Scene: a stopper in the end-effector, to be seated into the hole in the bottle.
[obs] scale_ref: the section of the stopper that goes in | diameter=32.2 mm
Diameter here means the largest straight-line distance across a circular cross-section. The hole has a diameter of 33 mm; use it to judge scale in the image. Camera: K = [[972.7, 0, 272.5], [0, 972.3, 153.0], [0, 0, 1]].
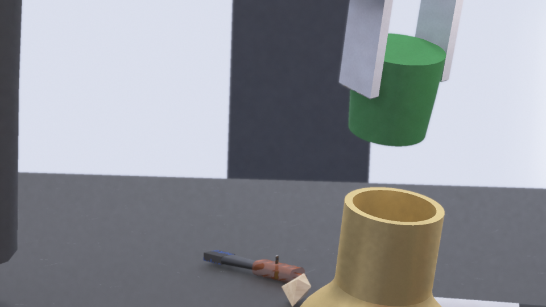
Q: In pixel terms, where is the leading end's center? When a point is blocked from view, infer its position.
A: (386, 129)

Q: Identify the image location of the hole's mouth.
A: (394, 205)

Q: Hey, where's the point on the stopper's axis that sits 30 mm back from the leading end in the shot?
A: (398, 55)

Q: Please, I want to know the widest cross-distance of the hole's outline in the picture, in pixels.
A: 85 px

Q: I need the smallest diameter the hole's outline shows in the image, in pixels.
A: 30 px

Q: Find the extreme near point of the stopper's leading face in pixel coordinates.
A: (384, 145)

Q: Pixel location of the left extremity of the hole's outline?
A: (352, 199)

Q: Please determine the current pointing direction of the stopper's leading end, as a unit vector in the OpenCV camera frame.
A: [-0.09, 0.90, 0.43]

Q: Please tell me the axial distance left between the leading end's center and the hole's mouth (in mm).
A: 31 mm

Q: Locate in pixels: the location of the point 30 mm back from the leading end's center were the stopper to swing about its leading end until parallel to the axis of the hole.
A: (397, 53)

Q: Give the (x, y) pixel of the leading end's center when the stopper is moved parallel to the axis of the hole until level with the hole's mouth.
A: (376, 203)

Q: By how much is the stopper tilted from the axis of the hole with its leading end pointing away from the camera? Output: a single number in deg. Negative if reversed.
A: +7

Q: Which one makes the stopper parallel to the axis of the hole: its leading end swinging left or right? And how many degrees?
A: Right, 1°
